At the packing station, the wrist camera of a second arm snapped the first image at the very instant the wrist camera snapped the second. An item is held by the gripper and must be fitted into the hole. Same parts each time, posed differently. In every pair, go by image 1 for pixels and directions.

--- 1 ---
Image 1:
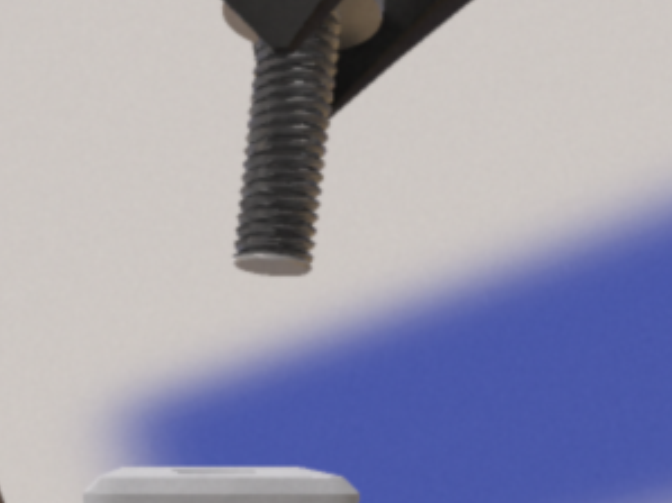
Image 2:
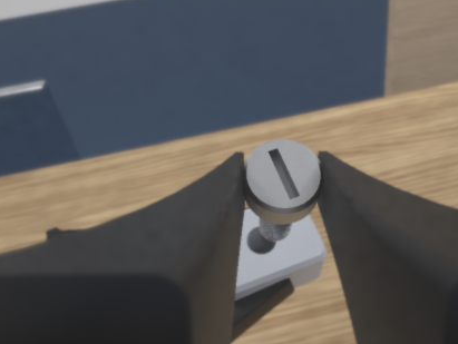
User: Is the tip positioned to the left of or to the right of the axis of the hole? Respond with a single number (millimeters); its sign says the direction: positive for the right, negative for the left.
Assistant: 8.1
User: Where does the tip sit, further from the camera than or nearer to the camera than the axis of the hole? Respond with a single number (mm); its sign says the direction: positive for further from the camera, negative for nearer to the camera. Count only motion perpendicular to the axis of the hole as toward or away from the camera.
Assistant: 3.1

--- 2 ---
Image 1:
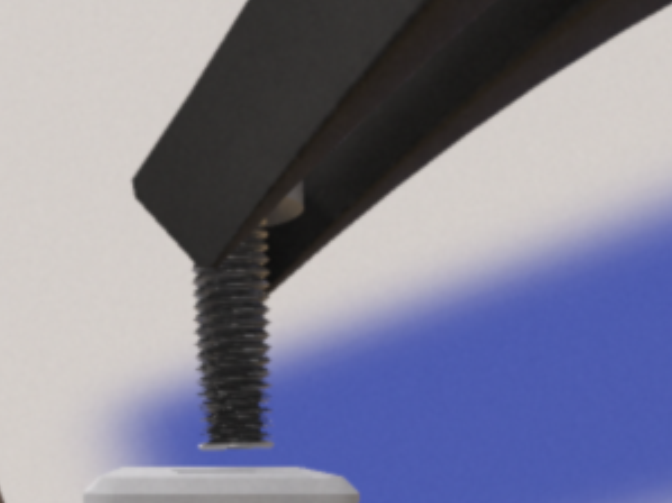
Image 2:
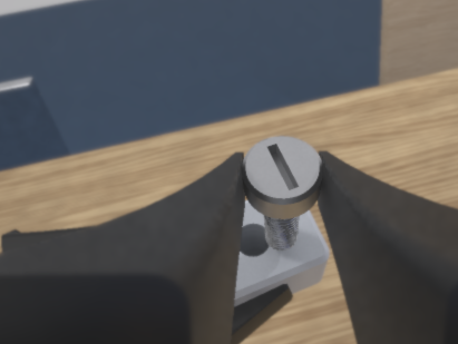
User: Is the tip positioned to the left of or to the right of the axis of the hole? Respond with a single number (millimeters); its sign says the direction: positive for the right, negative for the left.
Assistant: 3.2
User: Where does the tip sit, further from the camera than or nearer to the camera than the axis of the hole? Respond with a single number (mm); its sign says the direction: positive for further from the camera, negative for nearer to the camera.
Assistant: 9.7

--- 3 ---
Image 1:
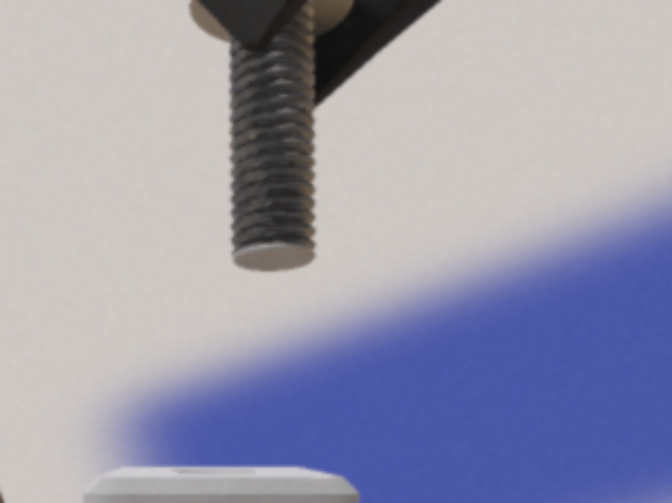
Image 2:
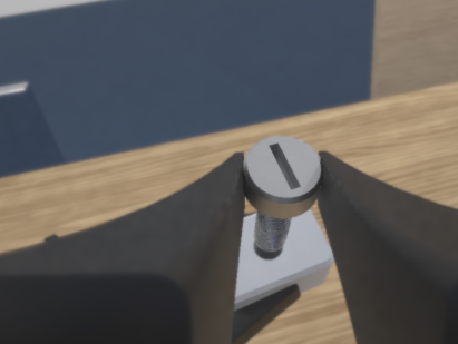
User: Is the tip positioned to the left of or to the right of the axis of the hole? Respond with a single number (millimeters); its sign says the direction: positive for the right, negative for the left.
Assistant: 8.1
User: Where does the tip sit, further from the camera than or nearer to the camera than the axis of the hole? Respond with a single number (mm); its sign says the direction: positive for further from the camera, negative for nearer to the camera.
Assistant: -2.8
